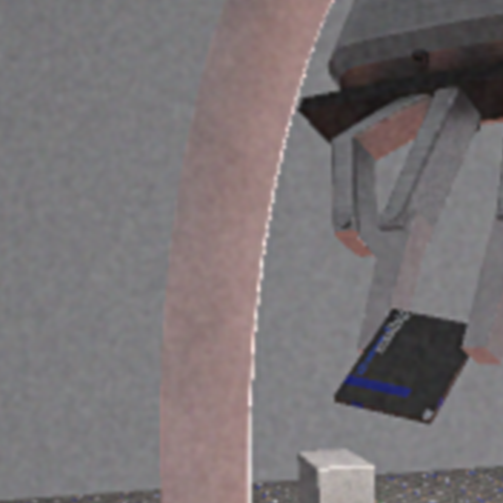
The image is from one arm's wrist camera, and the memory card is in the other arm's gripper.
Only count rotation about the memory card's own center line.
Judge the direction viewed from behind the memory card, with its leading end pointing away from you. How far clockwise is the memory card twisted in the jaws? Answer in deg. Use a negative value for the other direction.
-15.3

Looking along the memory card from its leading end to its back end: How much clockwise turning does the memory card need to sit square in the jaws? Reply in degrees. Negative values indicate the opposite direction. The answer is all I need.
-15.3

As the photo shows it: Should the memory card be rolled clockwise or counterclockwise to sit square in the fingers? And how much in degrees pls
counterclockwise, 15.3 degrees

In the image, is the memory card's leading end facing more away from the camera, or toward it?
toward
